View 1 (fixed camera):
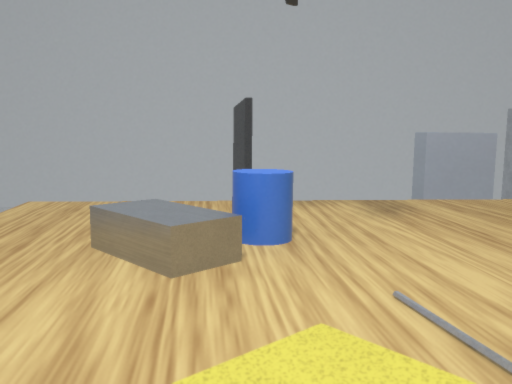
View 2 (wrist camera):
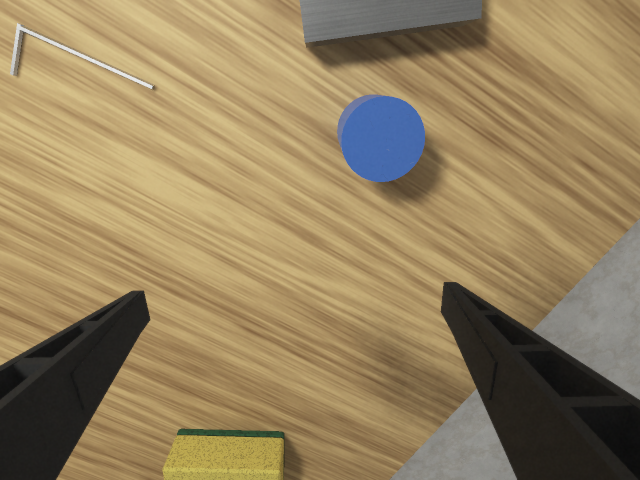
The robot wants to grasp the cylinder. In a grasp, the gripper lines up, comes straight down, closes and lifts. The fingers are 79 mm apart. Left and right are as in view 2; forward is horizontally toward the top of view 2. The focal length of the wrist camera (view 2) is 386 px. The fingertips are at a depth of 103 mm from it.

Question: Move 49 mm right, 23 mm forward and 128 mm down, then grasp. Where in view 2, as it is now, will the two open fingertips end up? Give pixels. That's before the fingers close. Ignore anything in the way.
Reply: [324, 148] and [466, 144]

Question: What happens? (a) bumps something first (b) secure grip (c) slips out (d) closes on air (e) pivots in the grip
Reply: b

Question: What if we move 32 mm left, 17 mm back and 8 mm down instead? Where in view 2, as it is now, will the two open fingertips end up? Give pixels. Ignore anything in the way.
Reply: [64, 339] and [323, 332]

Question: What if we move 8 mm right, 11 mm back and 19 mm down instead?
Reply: [200, 303] and [443, 297]

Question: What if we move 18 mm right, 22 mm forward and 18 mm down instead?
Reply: [221, 207] and [492, 199]

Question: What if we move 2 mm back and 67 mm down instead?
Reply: [212, 227] and [395, 222]

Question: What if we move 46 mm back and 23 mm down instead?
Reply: [193, 381] and [408, 376]

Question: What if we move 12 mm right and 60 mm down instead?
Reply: [236, 228] and [427, 223]

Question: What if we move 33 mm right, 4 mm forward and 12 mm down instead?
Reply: [275, 270] and [544, 263]
